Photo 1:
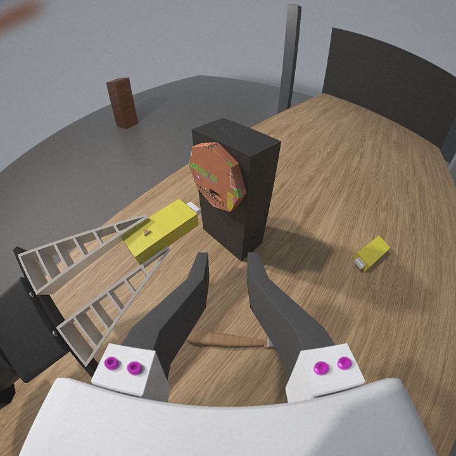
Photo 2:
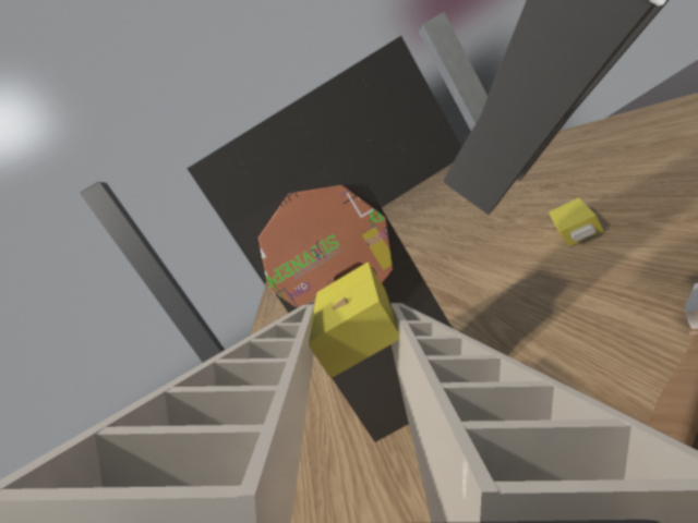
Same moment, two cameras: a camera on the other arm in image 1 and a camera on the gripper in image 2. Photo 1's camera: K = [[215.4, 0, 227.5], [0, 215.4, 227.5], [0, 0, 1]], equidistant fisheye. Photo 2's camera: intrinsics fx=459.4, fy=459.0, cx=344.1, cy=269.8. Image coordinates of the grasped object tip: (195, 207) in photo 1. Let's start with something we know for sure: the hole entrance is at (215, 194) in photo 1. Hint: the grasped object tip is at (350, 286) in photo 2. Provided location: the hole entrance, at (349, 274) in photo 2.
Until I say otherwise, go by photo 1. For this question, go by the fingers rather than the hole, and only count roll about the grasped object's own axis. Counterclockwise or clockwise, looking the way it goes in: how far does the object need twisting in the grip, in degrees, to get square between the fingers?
clockwise, 31 degrees

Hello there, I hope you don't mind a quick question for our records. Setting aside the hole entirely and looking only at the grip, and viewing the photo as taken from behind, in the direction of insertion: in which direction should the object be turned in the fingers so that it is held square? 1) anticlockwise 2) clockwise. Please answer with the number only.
2

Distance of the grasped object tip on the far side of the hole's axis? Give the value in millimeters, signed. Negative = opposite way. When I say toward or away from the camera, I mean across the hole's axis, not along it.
0.2
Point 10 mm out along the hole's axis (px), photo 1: (207, 199)
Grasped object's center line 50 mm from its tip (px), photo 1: (147, 239)
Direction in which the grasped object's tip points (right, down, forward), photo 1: [0.71, -0.54, 0.45]
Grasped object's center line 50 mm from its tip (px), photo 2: (352, 322)
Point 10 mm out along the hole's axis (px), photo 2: (350, 278)
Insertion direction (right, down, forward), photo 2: [0.00, -0.21, 0.98]
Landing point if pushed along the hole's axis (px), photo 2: (350, 274)
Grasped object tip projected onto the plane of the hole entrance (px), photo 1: (215, 194)

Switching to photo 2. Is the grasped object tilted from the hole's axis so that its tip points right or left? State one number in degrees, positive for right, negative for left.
0

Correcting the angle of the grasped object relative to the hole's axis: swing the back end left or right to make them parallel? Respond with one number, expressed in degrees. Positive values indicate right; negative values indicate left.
0
